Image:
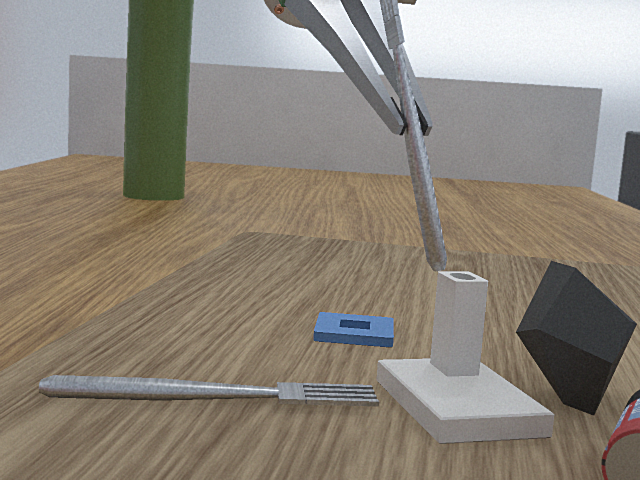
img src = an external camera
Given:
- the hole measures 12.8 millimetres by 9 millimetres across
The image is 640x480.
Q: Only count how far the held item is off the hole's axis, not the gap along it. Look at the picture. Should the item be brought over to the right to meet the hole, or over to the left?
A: right
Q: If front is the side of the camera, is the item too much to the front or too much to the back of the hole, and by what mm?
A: Too much to the front, 6.8 mm.
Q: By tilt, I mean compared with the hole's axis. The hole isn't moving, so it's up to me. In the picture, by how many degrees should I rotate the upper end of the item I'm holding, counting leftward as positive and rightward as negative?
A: -15°
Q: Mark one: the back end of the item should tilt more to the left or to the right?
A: right
